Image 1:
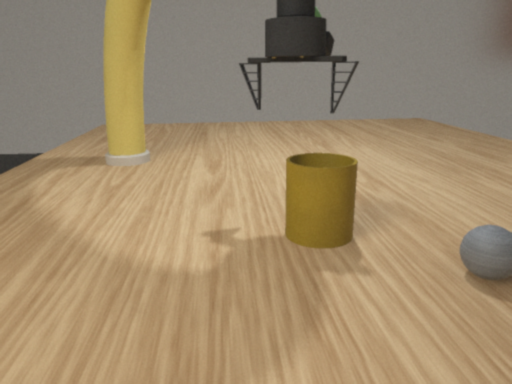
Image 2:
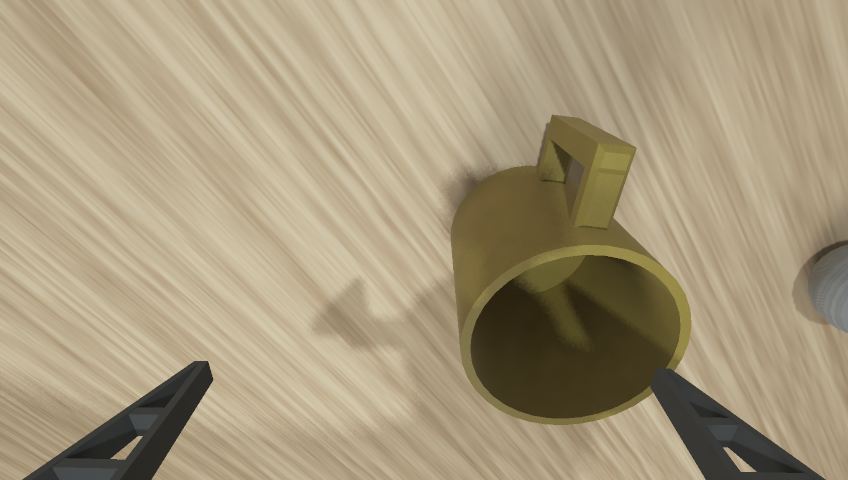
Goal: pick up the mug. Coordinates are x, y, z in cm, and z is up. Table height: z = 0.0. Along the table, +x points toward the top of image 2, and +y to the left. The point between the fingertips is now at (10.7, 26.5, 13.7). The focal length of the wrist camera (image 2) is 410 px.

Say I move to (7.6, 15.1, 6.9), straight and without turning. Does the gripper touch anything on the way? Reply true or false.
false

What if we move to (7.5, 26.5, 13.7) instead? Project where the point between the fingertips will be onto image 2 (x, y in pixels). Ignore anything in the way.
(429, 473)

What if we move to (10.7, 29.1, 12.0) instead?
(325, 323)

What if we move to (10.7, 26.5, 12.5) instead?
(430, 337)

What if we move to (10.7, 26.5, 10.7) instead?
(430, 295)
